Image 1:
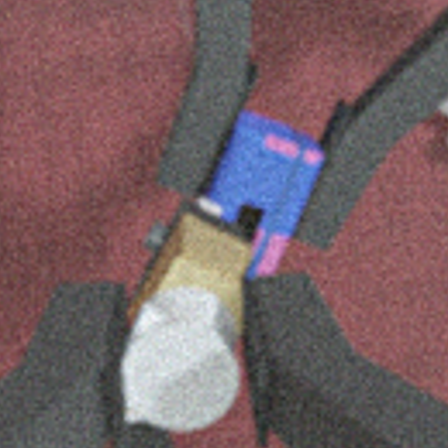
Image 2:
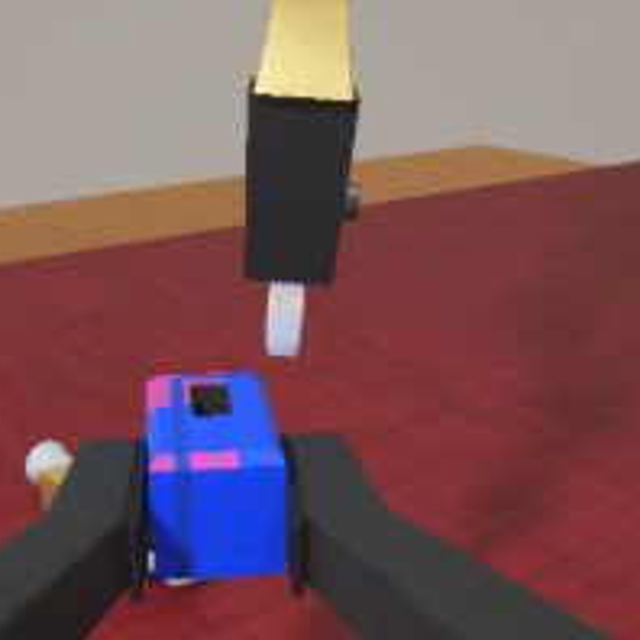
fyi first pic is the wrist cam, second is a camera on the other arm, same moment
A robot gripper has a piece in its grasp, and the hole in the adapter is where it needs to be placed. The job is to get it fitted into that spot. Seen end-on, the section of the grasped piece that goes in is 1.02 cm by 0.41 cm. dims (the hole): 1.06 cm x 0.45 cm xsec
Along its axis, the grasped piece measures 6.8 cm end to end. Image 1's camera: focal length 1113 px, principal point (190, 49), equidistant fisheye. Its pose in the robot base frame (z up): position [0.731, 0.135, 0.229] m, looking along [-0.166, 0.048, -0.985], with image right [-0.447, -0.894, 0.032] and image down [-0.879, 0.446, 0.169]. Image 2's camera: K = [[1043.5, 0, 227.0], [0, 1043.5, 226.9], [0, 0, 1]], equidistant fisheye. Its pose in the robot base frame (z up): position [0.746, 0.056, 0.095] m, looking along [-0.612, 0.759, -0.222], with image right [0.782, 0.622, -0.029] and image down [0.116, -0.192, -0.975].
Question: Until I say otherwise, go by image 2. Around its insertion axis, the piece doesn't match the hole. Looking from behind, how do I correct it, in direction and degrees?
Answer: Counter-clockwise by 7.2°

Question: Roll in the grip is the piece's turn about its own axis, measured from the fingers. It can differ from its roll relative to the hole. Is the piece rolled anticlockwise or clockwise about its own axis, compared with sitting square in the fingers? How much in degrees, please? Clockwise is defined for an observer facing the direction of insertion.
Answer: Clockwise, 30.4°

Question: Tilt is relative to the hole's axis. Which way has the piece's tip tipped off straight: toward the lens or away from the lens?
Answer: Away from the lens, by 2.7°.

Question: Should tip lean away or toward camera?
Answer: toward

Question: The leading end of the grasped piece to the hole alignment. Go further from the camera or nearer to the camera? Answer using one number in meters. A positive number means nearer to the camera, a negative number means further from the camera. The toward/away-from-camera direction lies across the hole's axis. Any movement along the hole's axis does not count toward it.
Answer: 0.000

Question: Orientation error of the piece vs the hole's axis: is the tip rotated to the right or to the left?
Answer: Left

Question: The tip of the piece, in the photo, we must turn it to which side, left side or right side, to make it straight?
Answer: right

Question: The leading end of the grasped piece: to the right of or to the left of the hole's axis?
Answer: Right

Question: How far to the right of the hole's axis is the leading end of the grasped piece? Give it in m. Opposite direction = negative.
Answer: +0.009
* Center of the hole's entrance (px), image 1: (243, 232)
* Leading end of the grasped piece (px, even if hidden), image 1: (197, 226)
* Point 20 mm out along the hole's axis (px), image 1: (252, 273)
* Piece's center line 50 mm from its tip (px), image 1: (186, 323)
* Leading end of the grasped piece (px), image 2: (281, 343)
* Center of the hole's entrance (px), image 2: (210, 398)
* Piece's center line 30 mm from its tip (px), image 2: (301, 106)
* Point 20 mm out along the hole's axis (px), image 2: (206, 247)
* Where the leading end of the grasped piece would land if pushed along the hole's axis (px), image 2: (282, 396)
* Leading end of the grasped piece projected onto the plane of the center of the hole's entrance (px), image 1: (195, 212)
